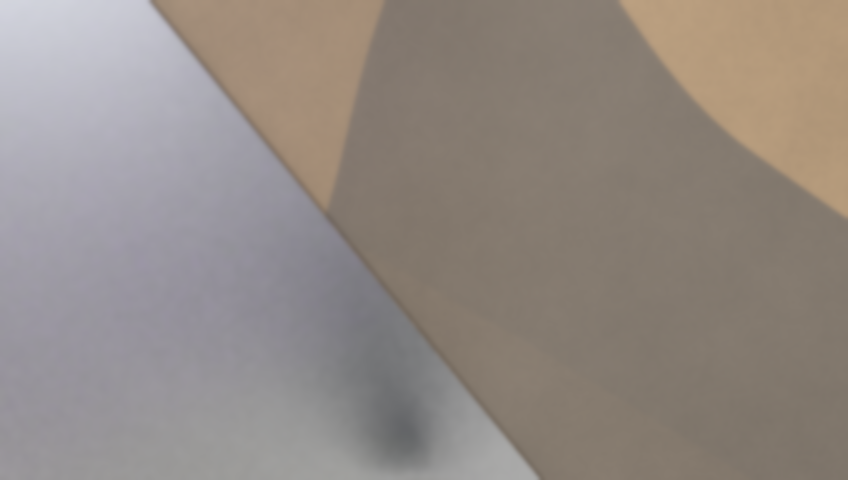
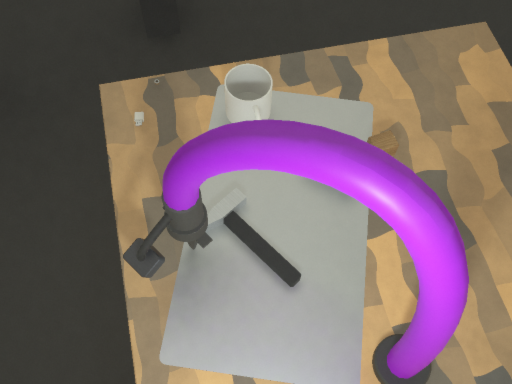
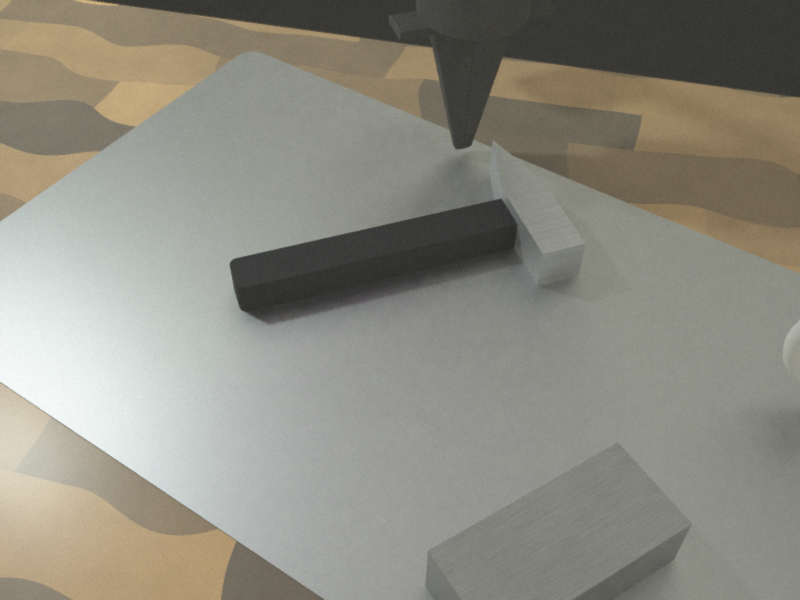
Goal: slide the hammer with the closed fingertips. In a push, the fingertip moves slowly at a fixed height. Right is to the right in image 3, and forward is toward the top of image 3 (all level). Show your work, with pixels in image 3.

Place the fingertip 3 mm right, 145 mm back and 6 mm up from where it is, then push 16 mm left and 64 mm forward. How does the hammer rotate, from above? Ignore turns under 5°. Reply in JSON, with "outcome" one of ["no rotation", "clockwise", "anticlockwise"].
Center of mass: (516, 221)
Path: (479, 299) to (446, 221)
Looking along the push, its line passes 41 mm left of the center of mass.
Pushing on the left turns it clockwise.
Answer: {"outcome": "clockwise"}
